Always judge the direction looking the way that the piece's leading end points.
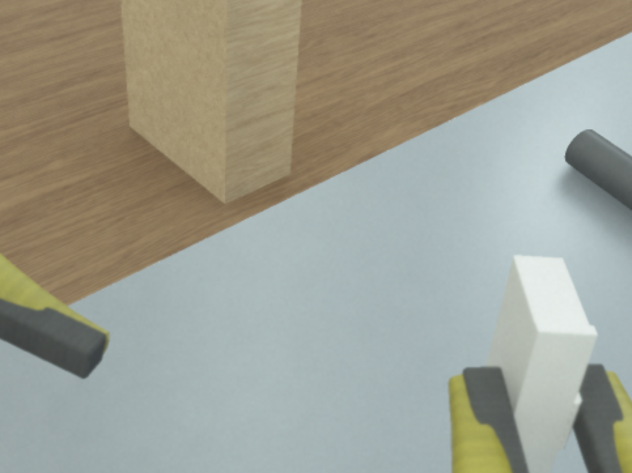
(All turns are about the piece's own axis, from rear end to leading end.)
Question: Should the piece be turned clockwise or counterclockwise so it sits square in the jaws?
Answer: Counterclockwise
